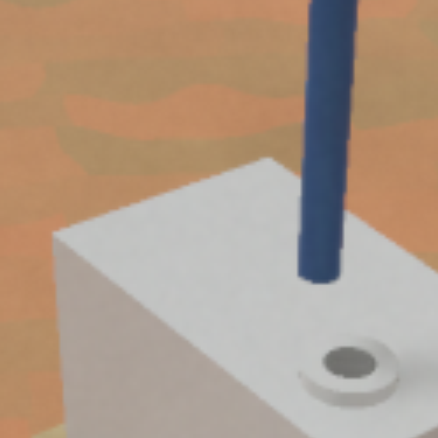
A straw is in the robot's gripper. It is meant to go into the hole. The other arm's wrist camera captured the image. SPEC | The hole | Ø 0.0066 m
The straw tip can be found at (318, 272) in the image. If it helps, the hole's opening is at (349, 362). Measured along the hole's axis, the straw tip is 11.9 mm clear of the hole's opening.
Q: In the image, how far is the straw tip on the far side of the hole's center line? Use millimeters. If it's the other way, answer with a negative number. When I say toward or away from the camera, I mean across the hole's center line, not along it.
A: 1
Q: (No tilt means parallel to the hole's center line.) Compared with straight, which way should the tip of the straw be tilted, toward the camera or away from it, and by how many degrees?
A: Away from the camera, 3°
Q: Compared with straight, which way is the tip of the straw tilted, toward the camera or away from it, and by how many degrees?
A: Toward the camera, 3°
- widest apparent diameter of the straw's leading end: 44 px
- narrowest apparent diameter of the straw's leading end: 22 px
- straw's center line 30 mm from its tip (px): (332, 26)
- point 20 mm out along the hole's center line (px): (359, 220)
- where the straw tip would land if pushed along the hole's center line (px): (314, 355)
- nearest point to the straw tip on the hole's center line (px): (355, 280)
